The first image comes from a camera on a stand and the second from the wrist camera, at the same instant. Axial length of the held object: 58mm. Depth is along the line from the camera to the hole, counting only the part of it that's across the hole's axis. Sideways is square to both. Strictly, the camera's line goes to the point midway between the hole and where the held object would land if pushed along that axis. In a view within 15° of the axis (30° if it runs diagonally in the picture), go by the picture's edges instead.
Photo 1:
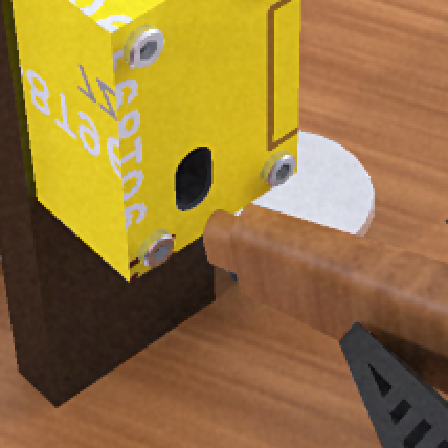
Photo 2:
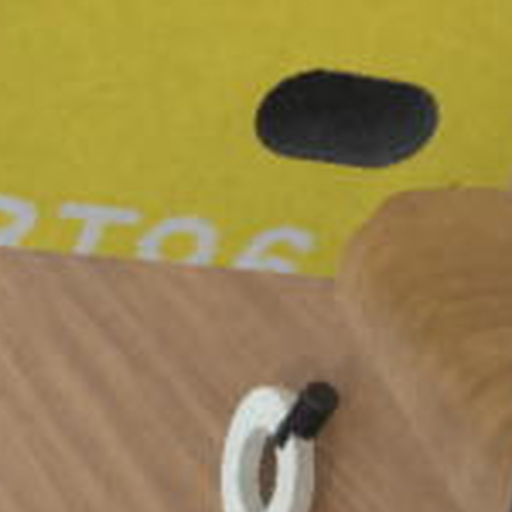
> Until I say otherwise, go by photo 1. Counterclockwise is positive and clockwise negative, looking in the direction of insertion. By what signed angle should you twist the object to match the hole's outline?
-10°

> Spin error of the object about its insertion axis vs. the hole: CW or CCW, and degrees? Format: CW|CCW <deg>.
CCW 10
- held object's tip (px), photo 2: (442, 227)
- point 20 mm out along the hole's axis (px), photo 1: (272, 243)

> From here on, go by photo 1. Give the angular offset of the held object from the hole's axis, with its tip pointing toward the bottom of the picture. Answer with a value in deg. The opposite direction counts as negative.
17

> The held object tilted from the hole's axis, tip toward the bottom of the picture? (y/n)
yes
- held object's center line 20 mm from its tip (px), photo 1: (318, 277)
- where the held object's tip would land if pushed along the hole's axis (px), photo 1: (183, 210)
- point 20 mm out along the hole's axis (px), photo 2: (433, 311)

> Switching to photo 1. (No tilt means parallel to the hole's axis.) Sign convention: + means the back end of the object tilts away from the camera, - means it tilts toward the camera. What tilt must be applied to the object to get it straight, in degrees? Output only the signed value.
-9

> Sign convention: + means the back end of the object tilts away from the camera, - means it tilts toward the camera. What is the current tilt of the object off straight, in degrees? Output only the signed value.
+9
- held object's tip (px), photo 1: (214, 235)

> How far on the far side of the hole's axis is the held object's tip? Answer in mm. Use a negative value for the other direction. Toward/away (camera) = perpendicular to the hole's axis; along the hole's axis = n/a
4.0
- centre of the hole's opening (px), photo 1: (193, 178)
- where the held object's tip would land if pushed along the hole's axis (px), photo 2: (409, 156)
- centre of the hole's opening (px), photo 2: (348, 120)
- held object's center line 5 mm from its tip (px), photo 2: (470, 255)

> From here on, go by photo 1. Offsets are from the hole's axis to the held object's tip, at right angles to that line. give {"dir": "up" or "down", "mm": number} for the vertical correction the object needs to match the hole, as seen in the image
{"dir": "up", "mm": 5.3}

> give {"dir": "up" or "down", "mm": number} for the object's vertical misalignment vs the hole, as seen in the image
{"dir": "down", "mm": 5.3}
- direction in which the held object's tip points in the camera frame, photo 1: [-0.84, -0.35, 0.41]
